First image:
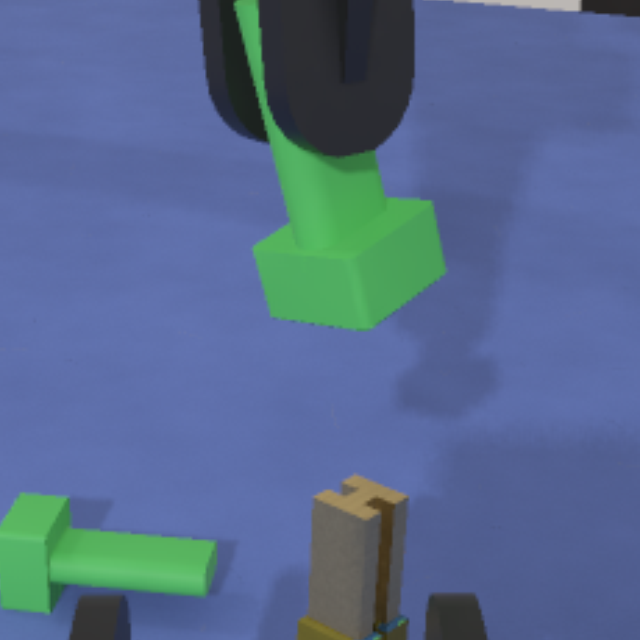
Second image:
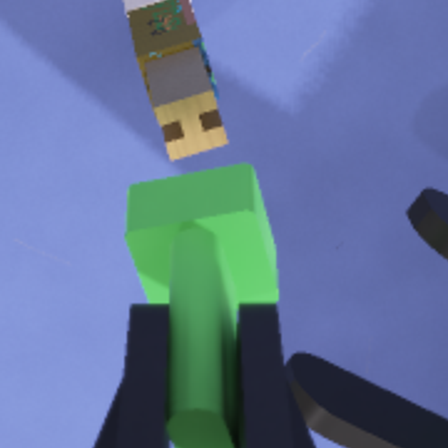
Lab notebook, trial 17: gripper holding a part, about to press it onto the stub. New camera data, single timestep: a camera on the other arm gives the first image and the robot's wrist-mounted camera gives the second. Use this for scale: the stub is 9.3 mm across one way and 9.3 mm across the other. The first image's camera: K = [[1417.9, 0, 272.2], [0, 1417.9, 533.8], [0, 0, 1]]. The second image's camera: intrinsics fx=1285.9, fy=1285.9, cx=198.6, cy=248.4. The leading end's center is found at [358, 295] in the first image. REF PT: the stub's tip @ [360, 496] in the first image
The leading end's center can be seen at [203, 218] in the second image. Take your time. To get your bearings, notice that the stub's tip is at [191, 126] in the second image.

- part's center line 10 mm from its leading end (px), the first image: [341, 221]
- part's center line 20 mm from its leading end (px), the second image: [203, 327]
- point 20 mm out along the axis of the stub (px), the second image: [207, 182]
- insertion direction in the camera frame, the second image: [-0.11, -0.48, 0.87]
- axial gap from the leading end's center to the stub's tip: 28.6 mm
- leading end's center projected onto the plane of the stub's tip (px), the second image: [181, 133]
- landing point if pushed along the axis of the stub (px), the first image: [347, 494]
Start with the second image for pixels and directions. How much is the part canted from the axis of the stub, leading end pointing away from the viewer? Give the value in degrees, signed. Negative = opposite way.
-13
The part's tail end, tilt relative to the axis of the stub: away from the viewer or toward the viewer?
away
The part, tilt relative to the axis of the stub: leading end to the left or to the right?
right
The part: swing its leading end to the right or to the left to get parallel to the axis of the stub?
left
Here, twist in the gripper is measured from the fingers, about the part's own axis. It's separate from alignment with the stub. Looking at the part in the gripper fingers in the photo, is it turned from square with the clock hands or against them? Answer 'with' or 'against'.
against
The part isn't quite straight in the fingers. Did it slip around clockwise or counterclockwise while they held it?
It slipped around counterclockwise, 13 degrees.
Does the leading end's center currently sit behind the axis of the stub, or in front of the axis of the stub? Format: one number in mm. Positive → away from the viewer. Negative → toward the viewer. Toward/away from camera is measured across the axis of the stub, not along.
0.8
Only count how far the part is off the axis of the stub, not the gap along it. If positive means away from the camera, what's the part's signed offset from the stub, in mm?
+0.8 mm
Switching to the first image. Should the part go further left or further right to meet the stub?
right
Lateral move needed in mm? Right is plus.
1.9 mm
